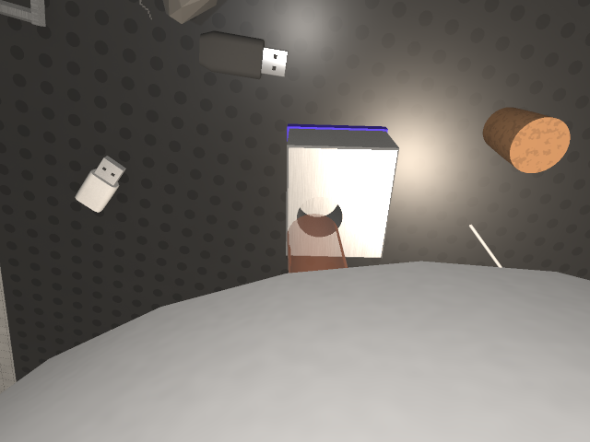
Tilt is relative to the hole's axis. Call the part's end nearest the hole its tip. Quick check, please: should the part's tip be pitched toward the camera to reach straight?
No

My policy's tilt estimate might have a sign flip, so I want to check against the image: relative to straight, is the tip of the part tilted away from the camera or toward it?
The tip is tilted toward the camera.

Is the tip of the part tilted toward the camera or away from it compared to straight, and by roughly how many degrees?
Toward the camera, 5°

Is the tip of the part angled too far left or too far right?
Too far left

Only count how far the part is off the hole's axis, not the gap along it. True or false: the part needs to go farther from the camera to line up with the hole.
True

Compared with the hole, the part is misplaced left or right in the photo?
Left
